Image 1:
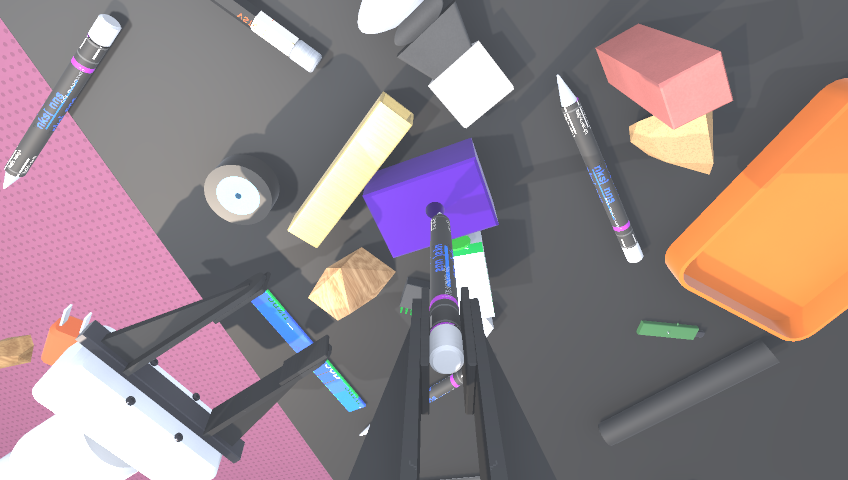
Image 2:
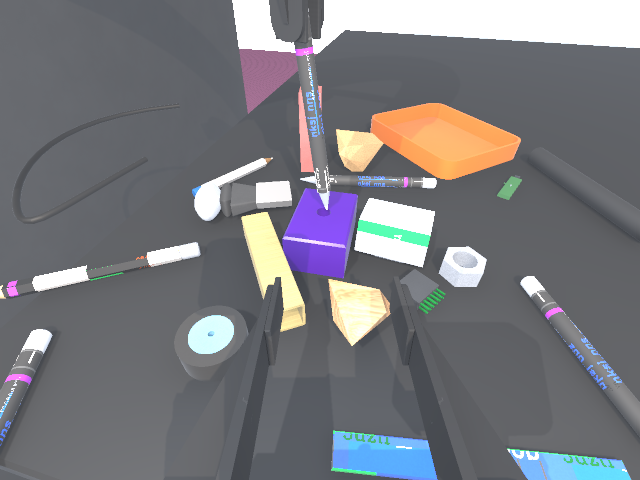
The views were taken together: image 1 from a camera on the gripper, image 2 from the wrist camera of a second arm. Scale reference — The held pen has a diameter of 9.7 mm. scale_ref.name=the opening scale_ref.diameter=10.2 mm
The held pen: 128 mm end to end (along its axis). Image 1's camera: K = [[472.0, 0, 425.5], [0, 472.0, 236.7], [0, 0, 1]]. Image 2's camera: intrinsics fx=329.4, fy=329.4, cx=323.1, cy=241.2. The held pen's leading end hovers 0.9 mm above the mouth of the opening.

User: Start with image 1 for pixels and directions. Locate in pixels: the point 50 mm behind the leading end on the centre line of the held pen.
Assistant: (441, 250)
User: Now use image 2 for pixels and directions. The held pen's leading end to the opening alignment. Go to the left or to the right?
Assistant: Left
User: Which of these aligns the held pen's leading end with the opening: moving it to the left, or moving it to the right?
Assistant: Left
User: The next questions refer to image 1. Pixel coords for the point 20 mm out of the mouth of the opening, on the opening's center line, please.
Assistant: (435, 229)
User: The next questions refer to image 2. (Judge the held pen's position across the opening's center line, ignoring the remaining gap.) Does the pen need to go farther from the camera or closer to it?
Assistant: Closer to the camera, by 1.6 mm.
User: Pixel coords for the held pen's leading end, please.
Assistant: (326, 209)
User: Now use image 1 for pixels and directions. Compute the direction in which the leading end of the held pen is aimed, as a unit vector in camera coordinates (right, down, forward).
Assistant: [0.01, -0.37, 0.93]
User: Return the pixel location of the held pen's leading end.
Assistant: (439, 212)
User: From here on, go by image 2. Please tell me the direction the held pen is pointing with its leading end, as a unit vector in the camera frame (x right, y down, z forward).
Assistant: [0.13, 0.80, 0.59]
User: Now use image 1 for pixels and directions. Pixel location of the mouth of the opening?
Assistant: (435, 210)
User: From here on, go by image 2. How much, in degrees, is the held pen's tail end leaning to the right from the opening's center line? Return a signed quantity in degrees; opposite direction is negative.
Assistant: -8
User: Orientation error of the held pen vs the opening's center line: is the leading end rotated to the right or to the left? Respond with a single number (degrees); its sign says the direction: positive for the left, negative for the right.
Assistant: -8
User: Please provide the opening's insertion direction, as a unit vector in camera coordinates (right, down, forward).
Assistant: [-0.01, 0.75, 0.66]
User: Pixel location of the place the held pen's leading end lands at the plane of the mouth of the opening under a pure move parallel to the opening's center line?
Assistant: (326, 210)
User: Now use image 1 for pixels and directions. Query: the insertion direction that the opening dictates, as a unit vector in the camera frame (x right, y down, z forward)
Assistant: [0.01, -0.52, 0.86]
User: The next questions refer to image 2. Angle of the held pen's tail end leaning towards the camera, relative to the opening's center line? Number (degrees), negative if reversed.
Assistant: -5
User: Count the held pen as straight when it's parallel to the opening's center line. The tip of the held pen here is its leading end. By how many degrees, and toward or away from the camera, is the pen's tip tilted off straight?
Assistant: 5 degrees, toward the camera.
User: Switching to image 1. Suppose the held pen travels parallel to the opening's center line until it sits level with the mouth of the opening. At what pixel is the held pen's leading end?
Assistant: (439, 212)
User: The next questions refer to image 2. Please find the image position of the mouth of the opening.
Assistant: (323, 212)
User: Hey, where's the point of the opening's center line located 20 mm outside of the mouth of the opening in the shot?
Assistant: (324, 187)
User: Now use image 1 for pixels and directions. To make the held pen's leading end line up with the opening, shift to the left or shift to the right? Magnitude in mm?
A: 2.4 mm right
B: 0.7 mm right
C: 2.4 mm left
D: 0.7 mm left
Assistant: C
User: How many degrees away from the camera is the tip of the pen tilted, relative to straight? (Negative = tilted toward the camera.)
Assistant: 9°
